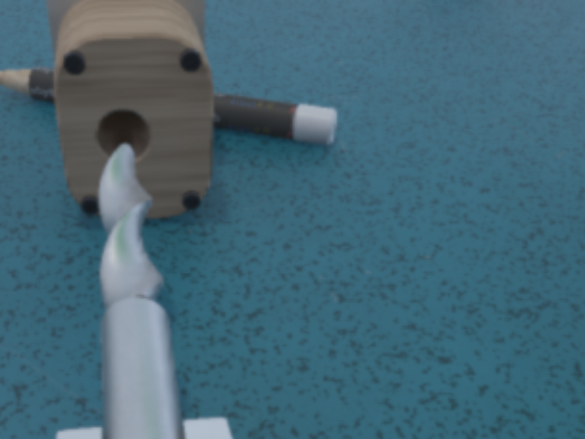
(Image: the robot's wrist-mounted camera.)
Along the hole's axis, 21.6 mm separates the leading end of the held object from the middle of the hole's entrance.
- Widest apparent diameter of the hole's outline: 53 px
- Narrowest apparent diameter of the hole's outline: 50 px
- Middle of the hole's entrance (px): (123, 137)
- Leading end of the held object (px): (123, 167)
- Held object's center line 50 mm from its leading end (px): (134, 309)
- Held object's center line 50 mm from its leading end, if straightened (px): (134, 309)
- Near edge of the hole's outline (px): (121, 111)
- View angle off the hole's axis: 24°

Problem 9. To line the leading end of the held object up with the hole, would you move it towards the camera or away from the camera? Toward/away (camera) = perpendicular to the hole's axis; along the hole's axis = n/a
Away
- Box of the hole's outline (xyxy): [97, 111, 150, 162]
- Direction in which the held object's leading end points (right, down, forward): [-0.13, -0.68, 0.72]
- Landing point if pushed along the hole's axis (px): (120, 124)
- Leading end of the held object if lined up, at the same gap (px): (127, 180)
